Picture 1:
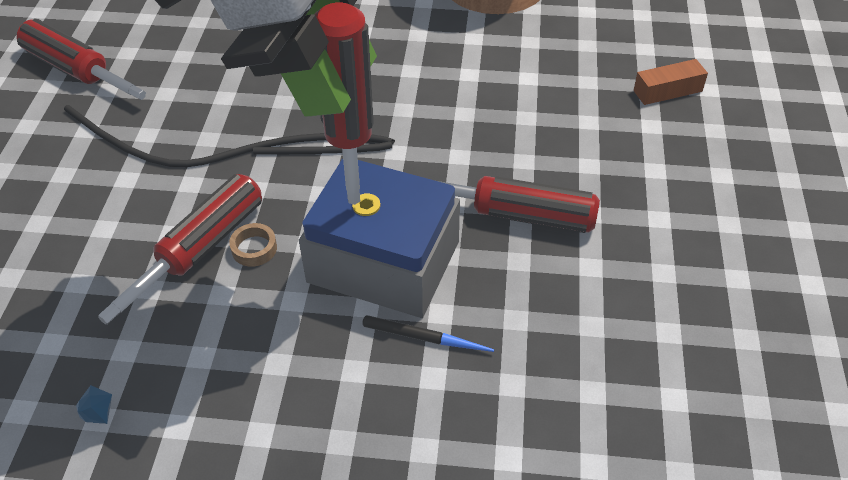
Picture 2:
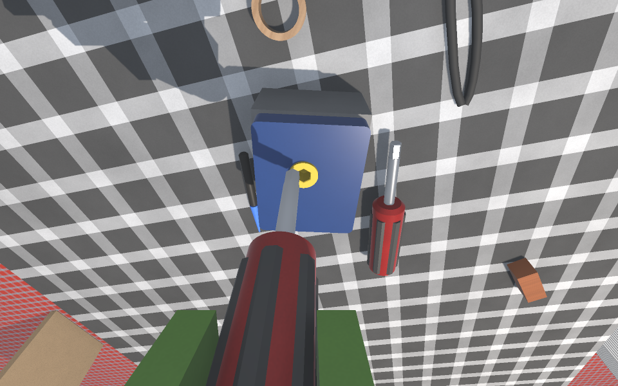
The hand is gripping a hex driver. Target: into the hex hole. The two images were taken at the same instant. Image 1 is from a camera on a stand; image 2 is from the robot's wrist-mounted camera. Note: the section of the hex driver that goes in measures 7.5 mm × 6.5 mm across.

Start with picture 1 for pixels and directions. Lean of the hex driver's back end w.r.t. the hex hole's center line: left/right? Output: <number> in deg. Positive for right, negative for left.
1
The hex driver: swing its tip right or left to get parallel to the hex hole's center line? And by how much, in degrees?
right, 1°
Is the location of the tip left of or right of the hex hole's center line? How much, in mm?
left, 6.5 mm
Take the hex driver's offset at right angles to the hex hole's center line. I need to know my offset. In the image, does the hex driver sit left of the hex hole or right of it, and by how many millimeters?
Left of it, 6.5 mm
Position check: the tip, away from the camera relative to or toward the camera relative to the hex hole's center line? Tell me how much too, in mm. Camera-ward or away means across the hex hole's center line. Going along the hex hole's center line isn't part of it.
toward, 2.4 mm
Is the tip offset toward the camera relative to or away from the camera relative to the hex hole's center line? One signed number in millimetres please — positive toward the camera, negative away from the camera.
2.4
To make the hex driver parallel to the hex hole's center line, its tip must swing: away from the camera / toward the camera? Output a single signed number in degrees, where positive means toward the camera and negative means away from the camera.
1
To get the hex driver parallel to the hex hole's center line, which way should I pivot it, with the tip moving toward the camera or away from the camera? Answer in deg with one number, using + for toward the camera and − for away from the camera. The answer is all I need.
1
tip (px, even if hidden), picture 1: [354, 200]
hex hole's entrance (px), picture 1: [366, 203]
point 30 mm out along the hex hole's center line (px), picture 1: [362, 165]
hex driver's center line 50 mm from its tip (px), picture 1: [348, 134]
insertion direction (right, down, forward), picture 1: [0.01, 0.65, 0.76]
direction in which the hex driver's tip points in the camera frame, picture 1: [-0.01, 0.63, 0.77]
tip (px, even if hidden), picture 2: [292, 174]
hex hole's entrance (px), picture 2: [303, 175]
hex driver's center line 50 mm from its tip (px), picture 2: [282, 252]
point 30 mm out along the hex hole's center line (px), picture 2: [301, 213]
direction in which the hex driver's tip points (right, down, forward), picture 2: [0.03, -0.60, 0.80]
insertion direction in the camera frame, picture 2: [0.01, -0.59, 0.81]
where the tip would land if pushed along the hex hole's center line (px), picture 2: [293, 167]
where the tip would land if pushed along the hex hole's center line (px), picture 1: [354, 207]
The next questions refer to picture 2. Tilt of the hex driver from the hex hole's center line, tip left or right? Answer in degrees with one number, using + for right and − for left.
1
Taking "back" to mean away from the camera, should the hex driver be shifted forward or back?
back
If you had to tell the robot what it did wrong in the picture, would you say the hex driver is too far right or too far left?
I'd say it's too far left.
